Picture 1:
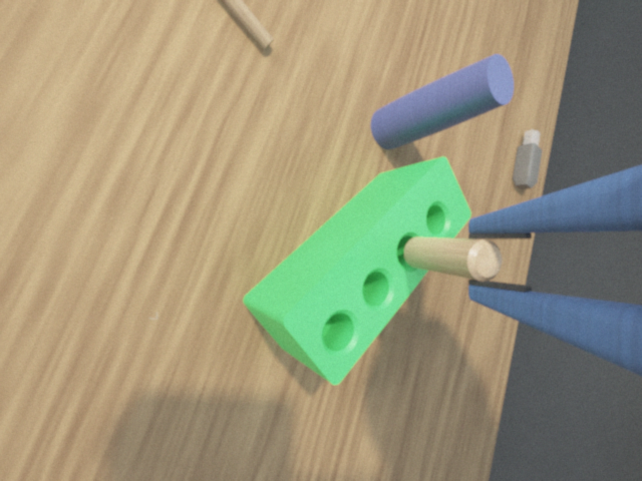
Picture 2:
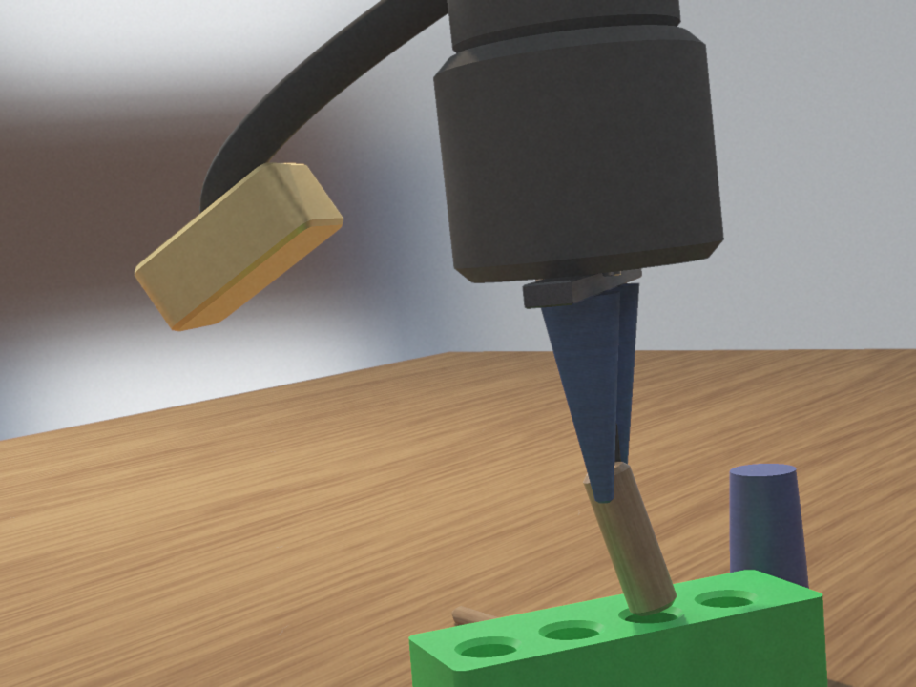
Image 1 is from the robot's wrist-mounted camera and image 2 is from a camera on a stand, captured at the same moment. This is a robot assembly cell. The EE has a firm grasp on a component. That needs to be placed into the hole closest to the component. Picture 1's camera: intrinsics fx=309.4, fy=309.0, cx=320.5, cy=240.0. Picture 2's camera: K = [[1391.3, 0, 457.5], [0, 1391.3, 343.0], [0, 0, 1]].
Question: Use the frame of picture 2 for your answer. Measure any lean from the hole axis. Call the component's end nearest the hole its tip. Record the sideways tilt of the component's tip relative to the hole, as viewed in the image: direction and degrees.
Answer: Right, 16°
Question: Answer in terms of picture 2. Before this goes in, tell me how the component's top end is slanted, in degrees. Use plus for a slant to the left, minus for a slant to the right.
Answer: +16°
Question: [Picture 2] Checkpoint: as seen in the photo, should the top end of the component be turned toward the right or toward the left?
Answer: right
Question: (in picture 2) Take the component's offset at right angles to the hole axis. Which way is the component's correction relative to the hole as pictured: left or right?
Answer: Left
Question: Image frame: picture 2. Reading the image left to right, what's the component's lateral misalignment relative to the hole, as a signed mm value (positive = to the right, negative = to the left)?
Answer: +1.3 mm
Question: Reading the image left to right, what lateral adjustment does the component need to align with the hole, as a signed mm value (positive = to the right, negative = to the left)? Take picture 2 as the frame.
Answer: -1.3 mm
